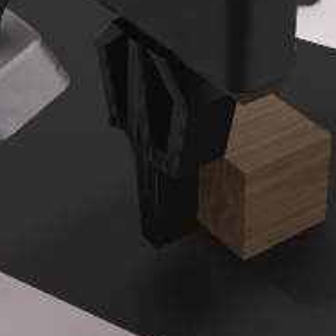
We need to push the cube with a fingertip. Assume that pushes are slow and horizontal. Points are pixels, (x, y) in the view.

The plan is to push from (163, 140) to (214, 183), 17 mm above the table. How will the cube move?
It slides, and turns counterclockwise by about 10° (seen from above).
